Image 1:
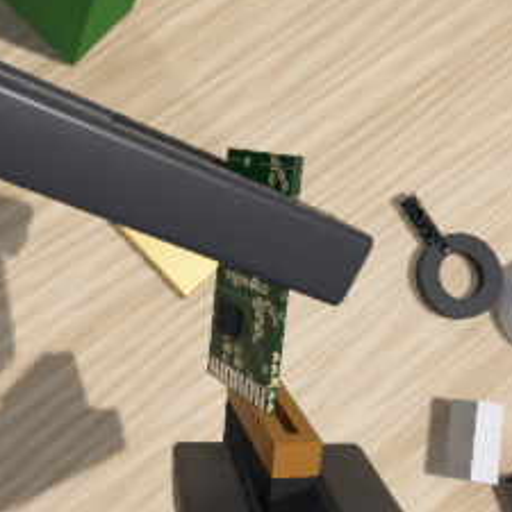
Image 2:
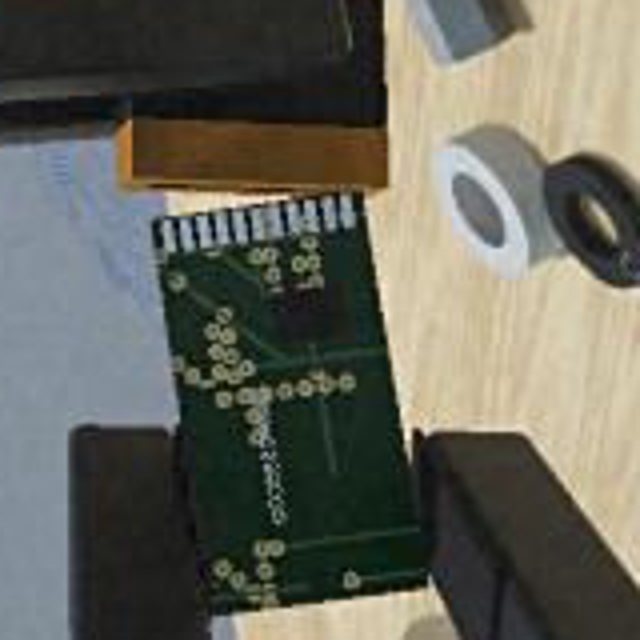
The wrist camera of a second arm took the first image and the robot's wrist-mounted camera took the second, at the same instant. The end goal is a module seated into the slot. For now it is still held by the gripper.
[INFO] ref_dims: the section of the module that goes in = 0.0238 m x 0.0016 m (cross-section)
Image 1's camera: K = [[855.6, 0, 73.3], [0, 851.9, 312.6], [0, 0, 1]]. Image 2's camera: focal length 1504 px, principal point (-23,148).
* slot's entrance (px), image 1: (271,400)
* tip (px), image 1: (238,392)
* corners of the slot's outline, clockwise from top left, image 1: (247,370), (258,370), (299,433), (286,434)
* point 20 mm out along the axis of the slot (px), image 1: (281,302)
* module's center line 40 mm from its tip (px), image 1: (260,174)
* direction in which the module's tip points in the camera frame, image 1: [-0.05, 0.97, 0.23]
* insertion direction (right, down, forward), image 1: [0.00, 0.92, 0.40]
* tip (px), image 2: (254,204)
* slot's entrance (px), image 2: (251,189)
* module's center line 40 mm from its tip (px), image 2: (313,565)
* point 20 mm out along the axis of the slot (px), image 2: (255,360)
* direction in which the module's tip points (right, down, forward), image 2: [-0.14, -0.98, 0.11]
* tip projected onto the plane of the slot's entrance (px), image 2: (253,177)
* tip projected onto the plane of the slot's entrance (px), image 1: (237,406)
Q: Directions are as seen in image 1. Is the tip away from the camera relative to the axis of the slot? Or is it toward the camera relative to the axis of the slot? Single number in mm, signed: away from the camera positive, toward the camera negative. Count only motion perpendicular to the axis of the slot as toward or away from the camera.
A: -4.1
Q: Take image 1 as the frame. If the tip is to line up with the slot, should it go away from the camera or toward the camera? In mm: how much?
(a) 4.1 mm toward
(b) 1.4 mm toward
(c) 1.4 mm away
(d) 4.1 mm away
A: d
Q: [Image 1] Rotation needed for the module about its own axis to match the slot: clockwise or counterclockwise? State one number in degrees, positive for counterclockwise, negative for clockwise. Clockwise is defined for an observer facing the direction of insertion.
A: -11
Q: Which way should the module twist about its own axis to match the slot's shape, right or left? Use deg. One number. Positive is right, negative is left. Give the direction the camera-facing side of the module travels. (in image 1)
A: -11
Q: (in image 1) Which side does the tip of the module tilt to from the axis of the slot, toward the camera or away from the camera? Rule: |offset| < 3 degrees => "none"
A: toward
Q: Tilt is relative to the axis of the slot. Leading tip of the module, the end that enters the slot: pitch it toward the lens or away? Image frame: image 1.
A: Away
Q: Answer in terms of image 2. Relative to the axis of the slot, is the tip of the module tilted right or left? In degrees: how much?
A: left, 8 degrees
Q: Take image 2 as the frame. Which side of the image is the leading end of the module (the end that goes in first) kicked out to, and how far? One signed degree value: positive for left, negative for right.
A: 8°
